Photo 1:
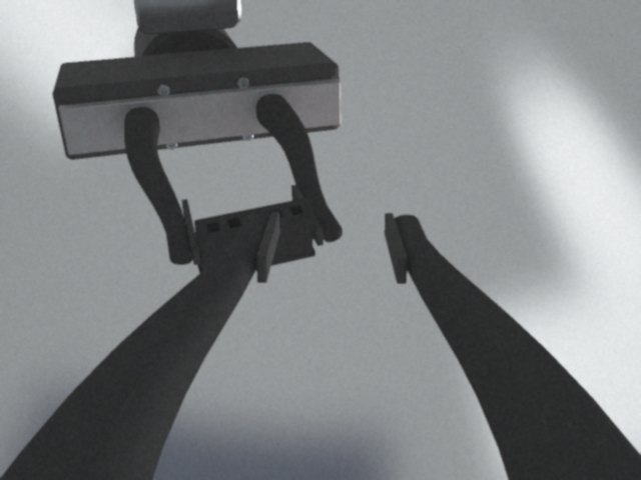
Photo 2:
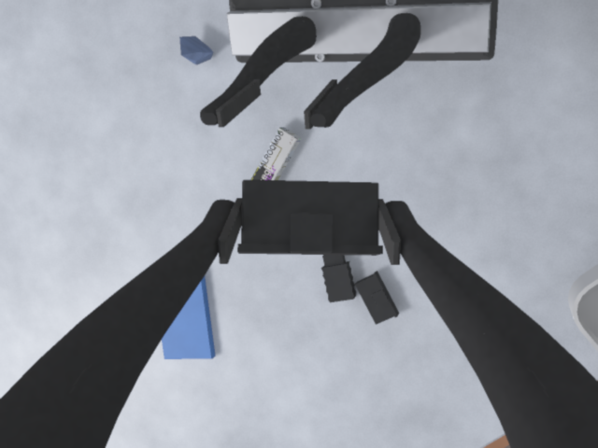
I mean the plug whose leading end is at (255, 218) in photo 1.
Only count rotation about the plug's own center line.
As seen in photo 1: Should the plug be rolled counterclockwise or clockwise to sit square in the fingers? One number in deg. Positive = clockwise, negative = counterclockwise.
4

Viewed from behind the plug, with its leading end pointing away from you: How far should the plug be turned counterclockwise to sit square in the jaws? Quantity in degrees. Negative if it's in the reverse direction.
4
